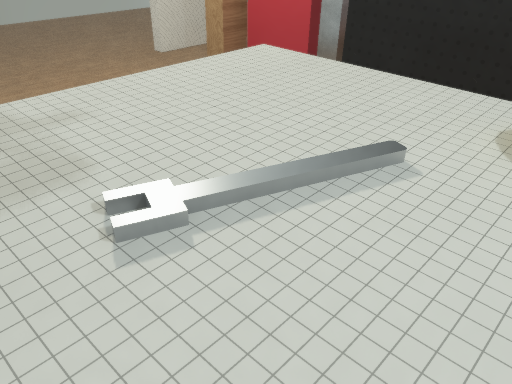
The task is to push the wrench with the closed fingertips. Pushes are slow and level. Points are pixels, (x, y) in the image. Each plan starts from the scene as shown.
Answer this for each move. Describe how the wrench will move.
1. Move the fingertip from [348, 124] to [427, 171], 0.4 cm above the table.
It slides, and turns clockwise by about 20° (seen from above).
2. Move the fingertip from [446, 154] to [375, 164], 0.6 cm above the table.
It slides along with almost no turn.
